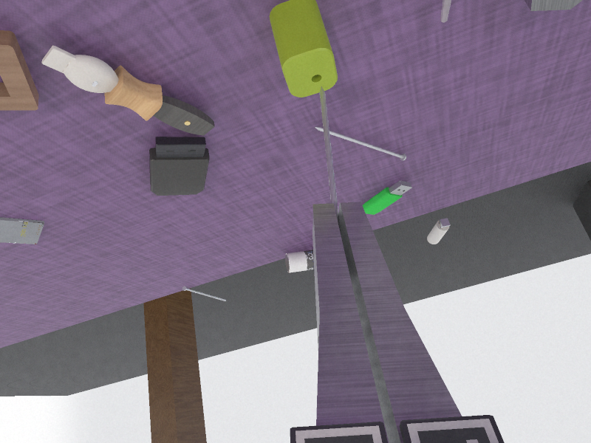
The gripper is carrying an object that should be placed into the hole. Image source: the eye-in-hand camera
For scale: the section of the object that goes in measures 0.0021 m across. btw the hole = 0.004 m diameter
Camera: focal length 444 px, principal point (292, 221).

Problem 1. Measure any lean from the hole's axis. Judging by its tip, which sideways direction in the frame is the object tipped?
Right
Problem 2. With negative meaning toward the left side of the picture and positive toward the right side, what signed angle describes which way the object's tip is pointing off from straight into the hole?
+7.7°
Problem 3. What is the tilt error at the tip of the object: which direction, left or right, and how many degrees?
Right, 7.7°
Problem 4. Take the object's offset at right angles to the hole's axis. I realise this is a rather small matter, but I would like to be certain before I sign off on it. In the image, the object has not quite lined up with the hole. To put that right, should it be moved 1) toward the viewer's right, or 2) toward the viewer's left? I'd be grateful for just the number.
2
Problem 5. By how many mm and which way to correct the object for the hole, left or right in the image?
1 mm left
